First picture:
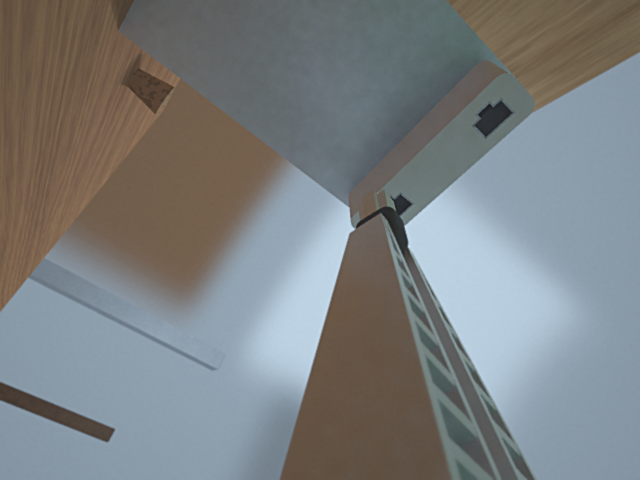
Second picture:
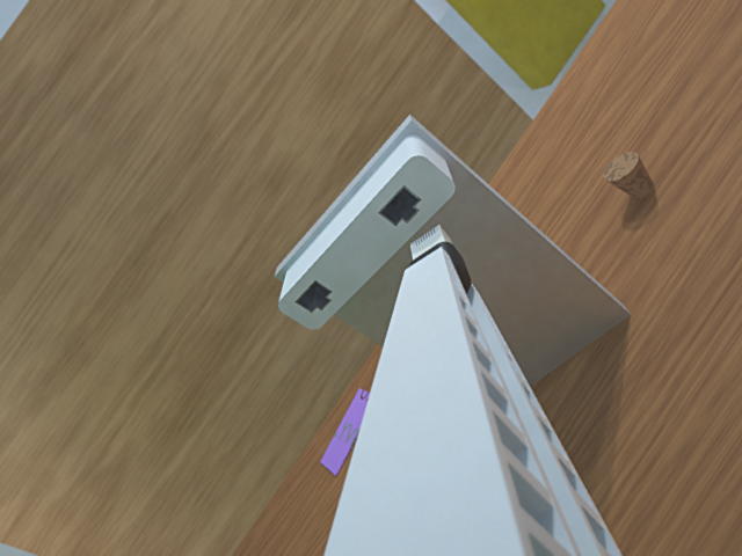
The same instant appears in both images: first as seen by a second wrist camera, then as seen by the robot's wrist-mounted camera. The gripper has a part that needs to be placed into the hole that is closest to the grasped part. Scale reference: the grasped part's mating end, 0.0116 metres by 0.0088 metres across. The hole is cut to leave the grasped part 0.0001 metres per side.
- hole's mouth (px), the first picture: [395, 208]
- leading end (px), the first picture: [375, 203]
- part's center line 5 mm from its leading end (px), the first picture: [376, 210]
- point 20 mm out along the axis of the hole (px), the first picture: [403, 235]
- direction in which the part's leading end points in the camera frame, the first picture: [0.02, -0.58, 0.82]
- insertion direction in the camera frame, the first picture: [0.01, -0.56, 0.83]
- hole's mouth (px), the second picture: [399, 206]
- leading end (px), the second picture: [430, 241]
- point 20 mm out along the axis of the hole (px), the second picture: [403, 234]
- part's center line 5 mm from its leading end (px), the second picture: [432, 248]
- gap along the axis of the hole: 10 mm
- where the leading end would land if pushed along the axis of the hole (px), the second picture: [427, 227]
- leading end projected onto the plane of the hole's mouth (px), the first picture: [373, 191]

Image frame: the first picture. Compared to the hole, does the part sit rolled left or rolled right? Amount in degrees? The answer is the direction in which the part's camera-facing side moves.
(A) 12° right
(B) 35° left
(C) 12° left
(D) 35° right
A

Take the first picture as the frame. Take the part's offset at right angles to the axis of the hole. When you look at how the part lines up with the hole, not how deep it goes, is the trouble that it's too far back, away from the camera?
No
